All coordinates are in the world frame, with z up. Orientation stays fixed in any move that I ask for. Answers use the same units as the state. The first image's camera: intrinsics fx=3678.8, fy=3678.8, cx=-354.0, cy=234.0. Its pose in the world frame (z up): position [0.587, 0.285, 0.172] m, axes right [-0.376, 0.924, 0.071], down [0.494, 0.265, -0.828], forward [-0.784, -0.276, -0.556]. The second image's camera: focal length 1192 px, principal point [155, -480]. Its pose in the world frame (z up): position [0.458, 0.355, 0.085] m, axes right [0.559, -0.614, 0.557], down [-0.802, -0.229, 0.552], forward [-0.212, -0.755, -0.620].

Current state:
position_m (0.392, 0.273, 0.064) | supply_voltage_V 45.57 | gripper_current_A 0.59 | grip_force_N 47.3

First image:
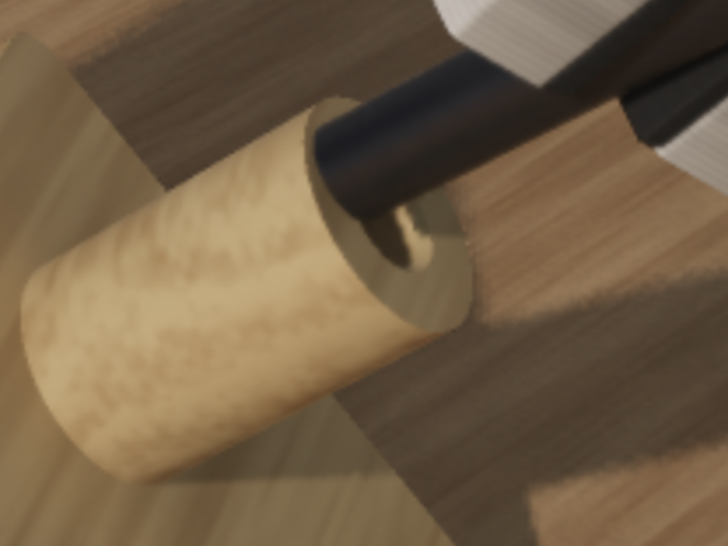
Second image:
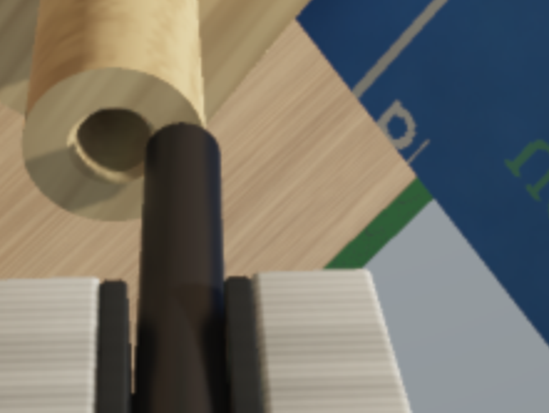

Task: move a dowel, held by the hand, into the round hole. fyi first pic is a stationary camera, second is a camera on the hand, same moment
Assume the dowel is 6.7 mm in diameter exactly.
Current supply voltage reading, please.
45.57 V
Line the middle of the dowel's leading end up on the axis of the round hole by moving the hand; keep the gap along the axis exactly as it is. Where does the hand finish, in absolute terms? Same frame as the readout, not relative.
(0.388, 0.277, 0.061)
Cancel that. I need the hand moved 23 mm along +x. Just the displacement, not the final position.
(0.023, 0.000, 0.000)
